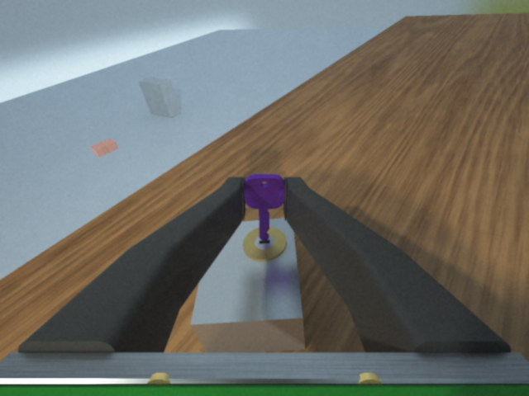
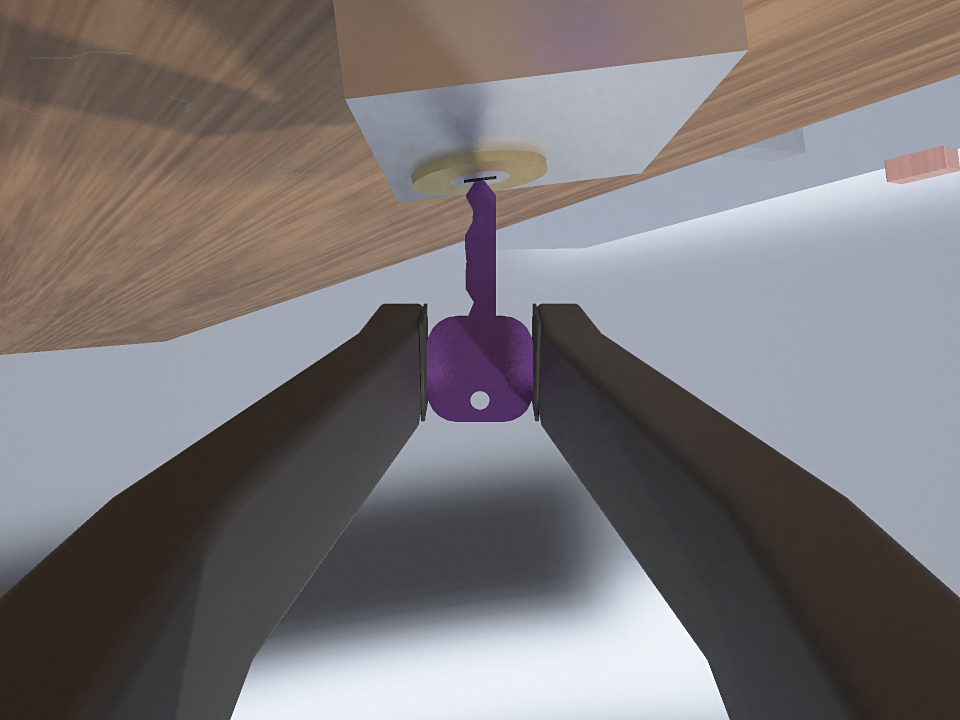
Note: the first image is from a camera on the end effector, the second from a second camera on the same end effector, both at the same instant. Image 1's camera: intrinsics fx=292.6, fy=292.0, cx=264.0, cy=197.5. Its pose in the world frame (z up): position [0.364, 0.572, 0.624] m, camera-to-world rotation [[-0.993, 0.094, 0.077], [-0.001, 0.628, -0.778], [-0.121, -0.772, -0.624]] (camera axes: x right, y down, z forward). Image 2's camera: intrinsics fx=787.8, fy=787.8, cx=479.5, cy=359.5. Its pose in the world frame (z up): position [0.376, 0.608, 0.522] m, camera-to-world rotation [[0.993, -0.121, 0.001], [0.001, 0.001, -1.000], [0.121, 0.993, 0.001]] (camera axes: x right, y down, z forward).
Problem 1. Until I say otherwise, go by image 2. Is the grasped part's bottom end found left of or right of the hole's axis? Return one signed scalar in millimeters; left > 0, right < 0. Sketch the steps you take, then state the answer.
Tip at [480, 182], hole at [480, 179]
Gap along the axis ≈ 0.3 mm
Pushed straight in, it lands at [479, 181]
Its miss has a component of 0.6 px left
Scale that way ≈ 4.75 px/mm
Offset = 0.6 / 4.75 = 0.1 mm
=> 0.1

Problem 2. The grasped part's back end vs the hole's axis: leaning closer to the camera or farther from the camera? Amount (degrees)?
closer, 1°
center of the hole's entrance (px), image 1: [264, 241]
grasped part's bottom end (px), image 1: [264, 239]
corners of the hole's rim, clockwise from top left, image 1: [259, 240], [269, 239], [269, 243], [259, 244]
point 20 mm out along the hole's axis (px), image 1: [260, 219]
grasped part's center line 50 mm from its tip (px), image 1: [264, 176]
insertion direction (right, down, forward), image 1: [0.12, 0.77, 0.62]
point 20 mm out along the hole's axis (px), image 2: [491, 274]
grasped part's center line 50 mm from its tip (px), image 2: [480, 418]
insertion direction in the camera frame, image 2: [-0.12, -0.99, 0.00]
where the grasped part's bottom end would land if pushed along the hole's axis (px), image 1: [264, 239]
